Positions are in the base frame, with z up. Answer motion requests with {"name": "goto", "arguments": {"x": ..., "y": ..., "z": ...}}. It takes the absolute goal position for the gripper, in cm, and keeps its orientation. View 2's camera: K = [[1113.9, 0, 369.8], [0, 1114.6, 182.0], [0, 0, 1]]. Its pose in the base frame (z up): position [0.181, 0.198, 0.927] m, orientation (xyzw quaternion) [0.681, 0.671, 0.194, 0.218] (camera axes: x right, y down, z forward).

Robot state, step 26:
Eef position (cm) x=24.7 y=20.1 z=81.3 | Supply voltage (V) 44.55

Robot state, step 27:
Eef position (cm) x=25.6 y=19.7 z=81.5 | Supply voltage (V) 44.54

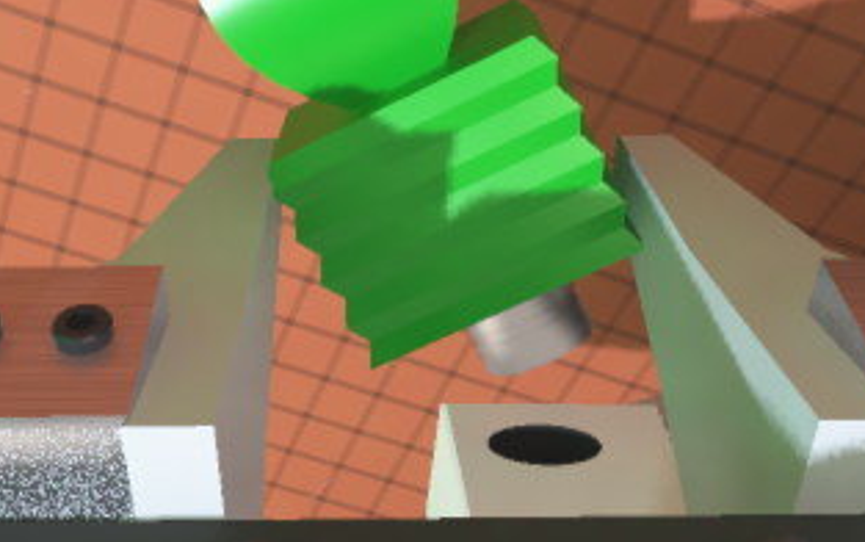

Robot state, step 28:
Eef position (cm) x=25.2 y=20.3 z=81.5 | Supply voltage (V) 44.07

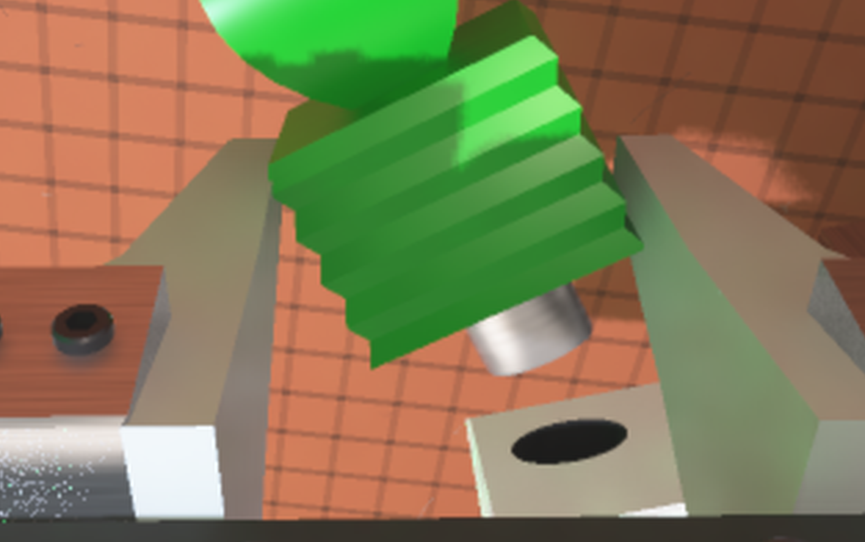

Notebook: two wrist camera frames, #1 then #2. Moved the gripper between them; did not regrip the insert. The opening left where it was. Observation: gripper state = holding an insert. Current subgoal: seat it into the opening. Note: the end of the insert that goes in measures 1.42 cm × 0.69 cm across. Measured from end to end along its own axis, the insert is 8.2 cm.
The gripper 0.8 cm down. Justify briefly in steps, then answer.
Now at x=25.2 y=20.3 z=81.5
Move by x=0.0 y=0.0 z=-0.8
x: 25.2 + 0.0 = 25.2
y: 20.3 + 0.0 = 20.3
z: 81.5 - 0.8 = 80.7
So: {"name": "goto", "arguments": {"x": 25.2, "y": 20.3, "z": 80.7}}

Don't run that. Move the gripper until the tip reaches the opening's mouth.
{"name": "goto", "arguments": {"x": 26.4, "y": 20.7, "z": 81.9}}
